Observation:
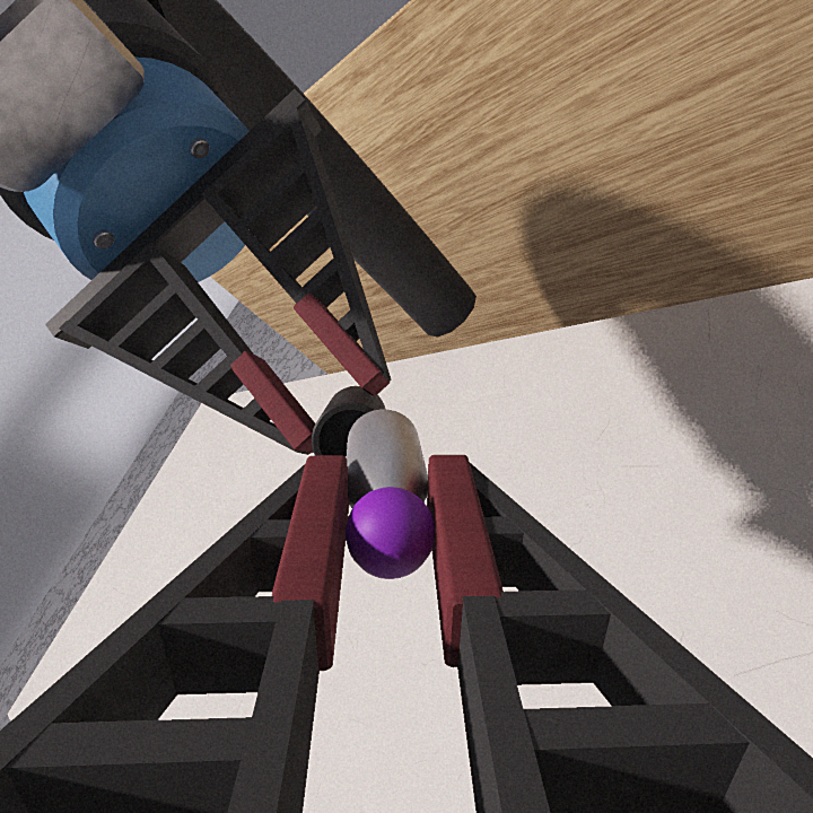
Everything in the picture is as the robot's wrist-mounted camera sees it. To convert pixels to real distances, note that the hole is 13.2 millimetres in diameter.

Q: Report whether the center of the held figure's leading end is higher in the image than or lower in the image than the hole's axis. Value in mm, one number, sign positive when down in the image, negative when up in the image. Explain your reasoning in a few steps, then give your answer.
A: Leading end at (383, 441), hole at (351, 441)
Gap along the axis ≈ 12.4 mm
Pushed straight in, it lands at (382, 429)
Its miss has a component of 11.6 px up in the image
Scale that way ≈ 4.78 px/mm
Offset = 11.6 / 4.78 = 2.4 mm
=> -2.4

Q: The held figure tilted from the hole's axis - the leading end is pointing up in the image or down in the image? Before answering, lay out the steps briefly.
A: Leading end at (383, 441)
30 mm back along its center line: (390, 533)
If it were straight, that would be at (387, 489)
The difference has a component of 44.9 px down in the image
At about 7.51 px/mm, that's 44.9 / 7.51 = 6.0 mm
Its rear end leans asin(6.0 / 30) = 12° that way, so its leading end points up in the image
=> up

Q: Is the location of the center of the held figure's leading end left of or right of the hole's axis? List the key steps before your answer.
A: Leading end at (383, 441), hole at (351, 441)
Gap along the axis ≈ 12.4 mm
Pushed straight in, it lands at (382, 429)
Its miss has a component of 31.4 px right
Scale that way ≈ 4.88 px/mm
Offset = 31.4 / 4.88 = 6.4 mm
=> right

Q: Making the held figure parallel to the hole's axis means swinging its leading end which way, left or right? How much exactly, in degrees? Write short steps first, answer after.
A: Leading end at (383, 441)
30 mm back along its center line: (390, 533)
If it were straight, that would be at (387, 489)
The difference has a component of 2.8 px right
At about 7.8 px/mm, that's 2.8 / 7.8 = 0.4 mm
Its rear end leans asin(0.4 / 30) = 1° that way, so its leading end points left
=> right, 1°

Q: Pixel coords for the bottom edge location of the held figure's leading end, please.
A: (383, 471)

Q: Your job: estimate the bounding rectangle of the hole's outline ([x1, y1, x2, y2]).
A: [318, 409, 383, 472]

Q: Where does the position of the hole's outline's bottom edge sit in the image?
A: (351, 472)

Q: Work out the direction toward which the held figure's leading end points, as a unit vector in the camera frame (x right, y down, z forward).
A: [-0.08, -0.33, 0.94]
